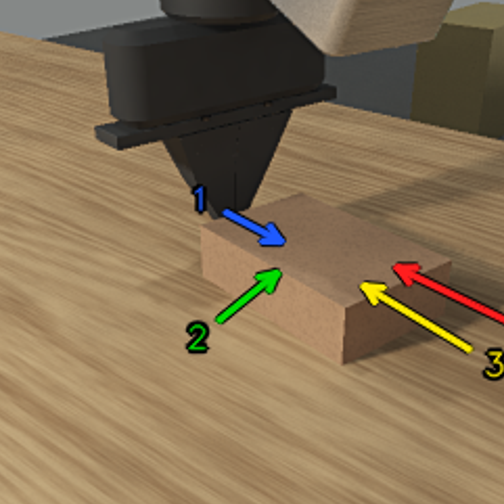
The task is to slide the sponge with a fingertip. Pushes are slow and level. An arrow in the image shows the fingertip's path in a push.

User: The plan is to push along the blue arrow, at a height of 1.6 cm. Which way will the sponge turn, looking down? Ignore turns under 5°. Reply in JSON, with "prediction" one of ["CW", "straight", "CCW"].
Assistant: {"prediction": "straight"}
